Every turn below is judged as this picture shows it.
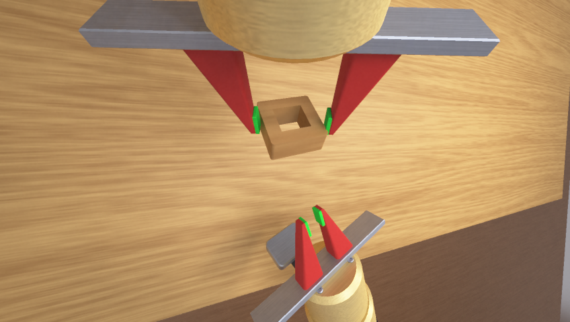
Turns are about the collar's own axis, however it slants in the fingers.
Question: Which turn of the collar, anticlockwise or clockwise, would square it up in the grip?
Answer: clockwise
